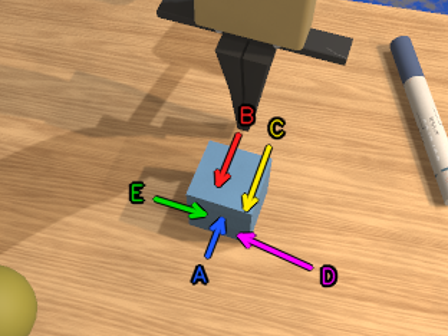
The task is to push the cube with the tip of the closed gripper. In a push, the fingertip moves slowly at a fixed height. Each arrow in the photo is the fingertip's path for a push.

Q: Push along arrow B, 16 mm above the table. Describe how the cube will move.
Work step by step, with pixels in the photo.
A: The push goes from [238, 134] to [218, 184].
In the photo, it goes mostly down.
The center of mass is at [229, 192].
The push's line passes left of the center of mass.
Pushing down, left of the center of mass, turns it counterclockwise.
Answer: It slides, and turns counterclockwise by about 15° (seen from above).
